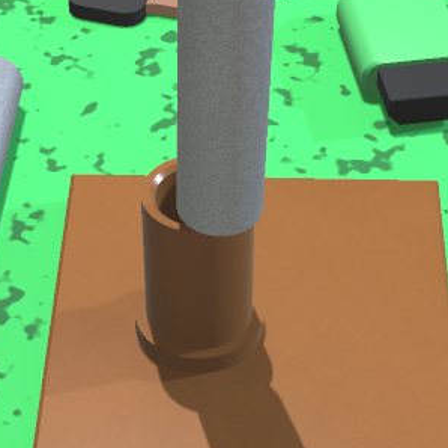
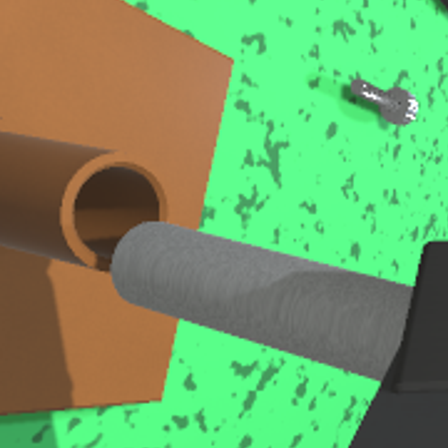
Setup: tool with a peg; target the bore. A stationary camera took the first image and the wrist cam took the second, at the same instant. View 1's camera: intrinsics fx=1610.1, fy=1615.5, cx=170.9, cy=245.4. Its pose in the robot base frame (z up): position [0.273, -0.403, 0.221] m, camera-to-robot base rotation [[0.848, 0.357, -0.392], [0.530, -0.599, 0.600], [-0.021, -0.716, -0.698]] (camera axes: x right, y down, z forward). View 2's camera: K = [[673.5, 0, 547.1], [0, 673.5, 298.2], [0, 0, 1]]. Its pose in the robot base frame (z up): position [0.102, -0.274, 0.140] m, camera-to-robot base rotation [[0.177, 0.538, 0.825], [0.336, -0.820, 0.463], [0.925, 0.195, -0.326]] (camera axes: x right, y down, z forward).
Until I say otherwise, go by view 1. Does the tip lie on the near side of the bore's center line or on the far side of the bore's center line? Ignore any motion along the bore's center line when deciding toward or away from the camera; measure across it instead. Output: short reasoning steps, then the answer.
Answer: View 1: tip at (219, 214), bore at (197, 192)
View 2: tip at (142, 261), bore at (122, 213)
Let g be the gap along the axis, d the offset away from view 1's camera, and s the offset to the right in view 1
s ≈ 3.5 mm
In view 1 it looks -3.5 mm out along the axis: 0.74 g + 0.67 d - 0.01 s = -3.5
In view 2 it looks 6.8 mm across the axis (down is positive): -1.0 d - 0.04 s = 6.8
Solving: g = 1.6 mm, d = -6.9 mm
=> near side

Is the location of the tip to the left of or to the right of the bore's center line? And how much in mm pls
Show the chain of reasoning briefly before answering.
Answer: Tip at (219, 214), bore at (197, 192)
Gap along the axis ≈ 1.6 mm
Pushed straight in, it lands at (219, 221)
Its miss has a component of 21.6 px right
Scale that way ≈ 6.12 px/mm
Offset = 21.6 / 6.12 = 3.5 mm
=> 3.5 mm right

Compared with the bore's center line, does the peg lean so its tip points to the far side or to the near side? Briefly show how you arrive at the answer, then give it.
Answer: If it were straight, the peg would be seen about 47° from end-on
It's seen about 45° from end-on
Its back end leans 47 - 45 = 2° to the near side, so its tip points to the far side
=> far side
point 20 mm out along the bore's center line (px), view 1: (196, 97)
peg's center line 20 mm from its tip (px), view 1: (222, 120)
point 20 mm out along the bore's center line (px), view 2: (221, 234)
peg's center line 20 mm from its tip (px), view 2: (241, 289)
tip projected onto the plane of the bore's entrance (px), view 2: (135, 259)

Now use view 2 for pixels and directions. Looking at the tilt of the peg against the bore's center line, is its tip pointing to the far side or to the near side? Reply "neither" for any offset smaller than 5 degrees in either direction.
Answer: neither
